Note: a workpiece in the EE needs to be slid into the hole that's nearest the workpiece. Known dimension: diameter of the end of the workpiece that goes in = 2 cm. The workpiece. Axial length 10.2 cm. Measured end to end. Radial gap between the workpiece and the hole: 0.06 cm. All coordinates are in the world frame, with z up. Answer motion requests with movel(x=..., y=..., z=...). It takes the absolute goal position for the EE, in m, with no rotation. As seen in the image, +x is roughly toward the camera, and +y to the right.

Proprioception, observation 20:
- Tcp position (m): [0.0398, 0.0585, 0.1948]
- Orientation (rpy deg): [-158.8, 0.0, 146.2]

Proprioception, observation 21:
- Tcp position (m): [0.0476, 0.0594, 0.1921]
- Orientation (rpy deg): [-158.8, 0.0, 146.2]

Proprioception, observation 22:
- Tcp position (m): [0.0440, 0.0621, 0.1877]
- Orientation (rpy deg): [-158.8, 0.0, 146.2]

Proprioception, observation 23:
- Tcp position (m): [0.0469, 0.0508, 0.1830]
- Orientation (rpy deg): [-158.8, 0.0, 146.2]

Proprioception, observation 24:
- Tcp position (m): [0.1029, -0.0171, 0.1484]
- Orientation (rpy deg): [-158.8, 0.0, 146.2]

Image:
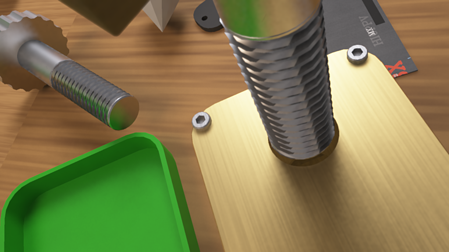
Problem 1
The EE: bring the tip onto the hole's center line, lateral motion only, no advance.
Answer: movel(x=0.1031, y=-0.0169, z=0.1484)
